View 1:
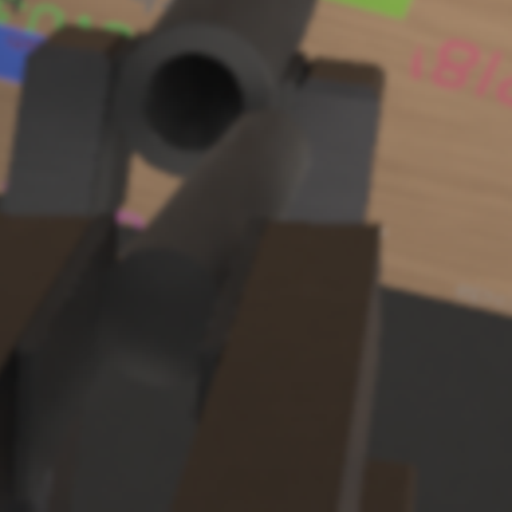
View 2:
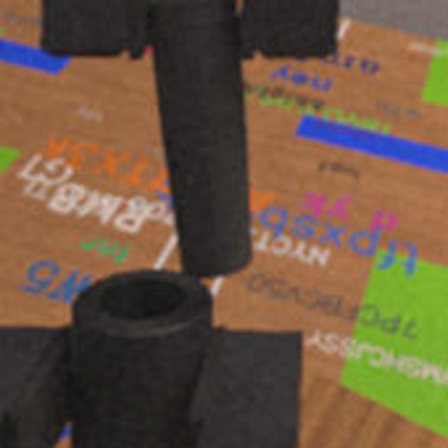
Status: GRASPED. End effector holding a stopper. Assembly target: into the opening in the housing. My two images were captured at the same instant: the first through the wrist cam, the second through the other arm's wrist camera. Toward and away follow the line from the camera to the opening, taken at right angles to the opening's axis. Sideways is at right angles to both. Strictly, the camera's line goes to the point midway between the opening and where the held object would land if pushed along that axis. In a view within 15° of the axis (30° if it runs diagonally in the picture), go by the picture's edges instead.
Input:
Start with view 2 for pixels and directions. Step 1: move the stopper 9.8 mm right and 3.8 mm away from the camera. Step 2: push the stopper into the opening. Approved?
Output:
Not yet. That move goes the wrong way. Swing the stopper's tail end 6 deg right, pivoting on its tip. Move the stopper 9.8 mm left and 3.8 mm away from the camera. Then push it straight in.
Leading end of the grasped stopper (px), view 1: (268, 151)
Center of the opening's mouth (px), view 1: (193, 101)
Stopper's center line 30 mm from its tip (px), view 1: (181, 282)
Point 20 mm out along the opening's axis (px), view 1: (152, 173)
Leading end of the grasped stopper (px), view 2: (217, 262)
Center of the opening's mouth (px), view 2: (143, 298)
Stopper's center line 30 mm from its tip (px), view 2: (195, 42)
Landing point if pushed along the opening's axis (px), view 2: (216, 307)
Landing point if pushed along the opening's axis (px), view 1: (276, 129)

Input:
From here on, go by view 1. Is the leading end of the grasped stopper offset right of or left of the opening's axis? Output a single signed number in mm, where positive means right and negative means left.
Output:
10.4

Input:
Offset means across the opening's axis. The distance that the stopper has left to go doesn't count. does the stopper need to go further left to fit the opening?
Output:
yes
